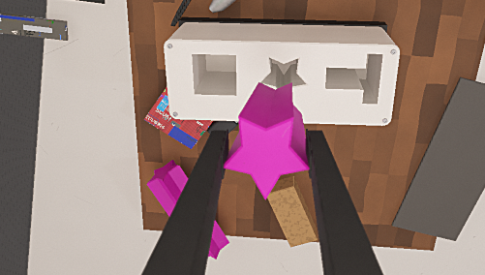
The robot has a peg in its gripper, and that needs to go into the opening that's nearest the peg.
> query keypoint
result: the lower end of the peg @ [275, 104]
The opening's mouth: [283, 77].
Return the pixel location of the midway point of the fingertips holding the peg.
[267, 139]

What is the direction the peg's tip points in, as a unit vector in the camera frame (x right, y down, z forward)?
[0.04, -0.07, 1.00]

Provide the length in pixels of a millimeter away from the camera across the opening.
1.1

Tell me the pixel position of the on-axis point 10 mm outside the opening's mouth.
[283, 81]

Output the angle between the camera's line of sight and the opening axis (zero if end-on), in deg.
23°

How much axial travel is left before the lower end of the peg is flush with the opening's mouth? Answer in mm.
49.0 mm

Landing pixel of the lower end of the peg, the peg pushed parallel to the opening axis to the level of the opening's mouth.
[277, 77]

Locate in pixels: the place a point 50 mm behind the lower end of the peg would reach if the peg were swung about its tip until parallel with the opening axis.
[272, 143]

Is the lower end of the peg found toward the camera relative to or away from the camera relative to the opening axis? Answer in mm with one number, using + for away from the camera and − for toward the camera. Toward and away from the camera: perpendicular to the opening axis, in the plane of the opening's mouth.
0.8

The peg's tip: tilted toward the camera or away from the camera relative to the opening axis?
Away

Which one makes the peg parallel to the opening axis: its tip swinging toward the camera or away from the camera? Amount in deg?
Toward, 16°

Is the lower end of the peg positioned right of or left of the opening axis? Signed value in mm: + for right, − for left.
-4.9

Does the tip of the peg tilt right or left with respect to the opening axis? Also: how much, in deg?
Right, 1°

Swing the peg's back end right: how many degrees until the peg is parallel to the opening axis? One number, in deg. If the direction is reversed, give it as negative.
1
